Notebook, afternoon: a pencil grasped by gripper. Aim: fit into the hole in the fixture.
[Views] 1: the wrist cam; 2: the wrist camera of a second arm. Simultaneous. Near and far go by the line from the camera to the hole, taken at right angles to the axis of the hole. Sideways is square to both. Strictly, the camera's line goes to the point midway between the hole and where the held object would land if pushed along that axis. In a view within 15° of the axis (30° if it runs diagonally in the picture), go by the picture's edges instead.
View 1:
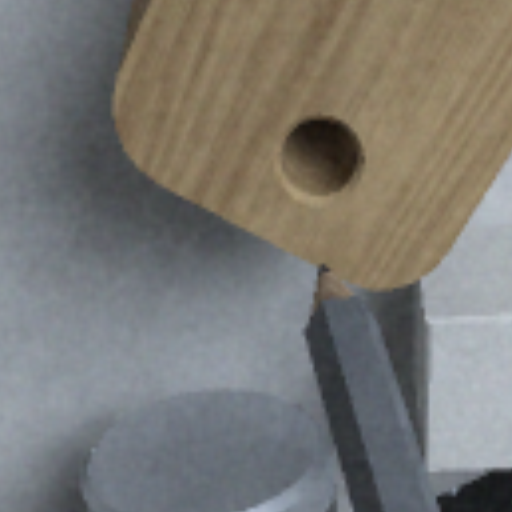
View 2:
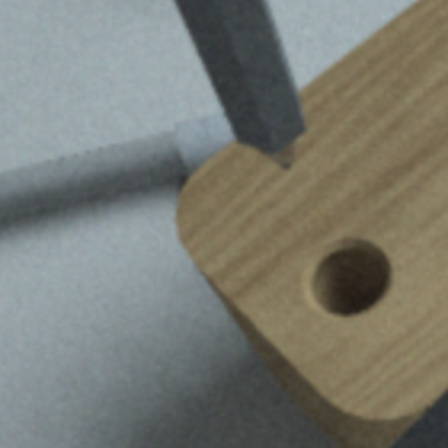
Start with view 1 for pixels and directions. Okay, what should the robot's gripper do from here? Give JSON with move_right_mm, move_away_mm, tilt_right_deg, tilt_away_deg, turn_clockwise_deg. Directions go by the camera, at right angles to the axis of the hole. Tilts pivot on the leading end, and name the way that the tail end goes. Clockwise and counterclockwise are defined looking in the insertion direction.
{"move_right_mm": -0.1, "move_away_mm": -0.1, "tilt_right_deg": -9, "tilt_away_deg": -5, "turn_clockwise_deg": 0}
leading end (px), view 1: (322, 267)
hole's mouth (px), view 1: (318, 161)
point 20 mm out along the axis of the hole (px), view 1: (320, 224)
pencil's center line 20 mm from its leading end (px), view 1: (349, 355)
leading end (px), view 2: (287, 166)
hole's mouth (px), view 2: (347, 278)
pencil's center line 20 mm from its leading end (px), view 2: (260, 96)
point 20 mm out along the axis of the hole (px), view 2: (311, 211)
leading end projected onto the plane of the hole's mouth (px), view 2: (347, 279)
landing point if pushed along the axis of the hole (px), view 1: (319, 162)
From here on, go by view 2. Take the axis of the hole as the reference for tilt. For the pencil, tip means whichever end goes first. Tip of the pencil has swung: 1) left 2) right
1
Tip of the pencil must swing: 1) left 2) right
2
